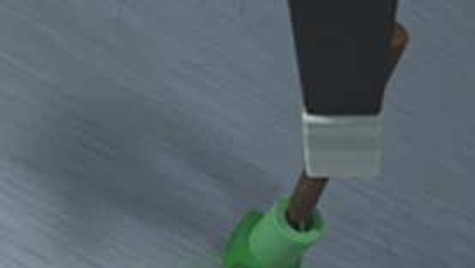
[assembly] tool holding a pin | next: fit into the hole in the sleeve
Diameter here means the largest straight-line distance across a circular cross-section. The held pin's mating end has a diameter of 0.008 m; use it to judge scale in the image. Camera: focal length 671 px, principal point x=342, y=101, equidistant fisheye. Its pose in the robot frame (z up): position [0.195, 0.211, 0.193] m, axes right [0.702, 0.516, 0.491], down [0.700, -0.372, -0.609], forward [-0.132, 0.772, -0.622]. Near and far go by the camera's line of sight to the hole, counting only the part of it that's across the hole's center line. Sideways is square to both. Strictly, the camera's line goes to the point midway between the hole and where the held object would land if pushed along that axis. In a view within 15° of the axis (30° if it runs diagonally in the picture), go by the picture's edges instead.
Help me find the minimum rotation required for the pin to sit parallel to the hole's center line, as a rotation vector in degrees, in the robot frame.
[0, 12, 0]

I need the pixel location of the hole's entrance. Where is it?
x=299, y=218

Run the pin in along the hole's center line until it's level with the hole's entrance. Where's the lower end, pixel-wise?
x=296, y=215

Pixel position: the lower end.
x=297, y=214

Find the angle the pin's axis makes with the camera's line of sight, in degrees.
44°

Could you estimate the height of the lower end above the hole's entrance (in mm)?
0.7 mm

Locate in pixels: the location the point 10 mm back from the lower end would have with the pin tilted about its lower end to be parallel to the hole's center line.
x=312, y=197

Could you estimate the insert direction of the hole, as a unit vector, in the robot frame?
[0.00, 0.00, -1.00]

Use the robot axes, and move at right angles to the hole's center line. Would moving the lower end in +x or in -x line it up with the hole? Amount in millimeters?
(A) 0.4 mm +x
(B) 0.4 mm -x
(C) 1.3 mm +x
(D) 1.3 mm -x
C

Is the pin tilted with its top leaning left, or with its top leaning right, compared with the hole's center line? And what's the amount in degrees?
left, 12°
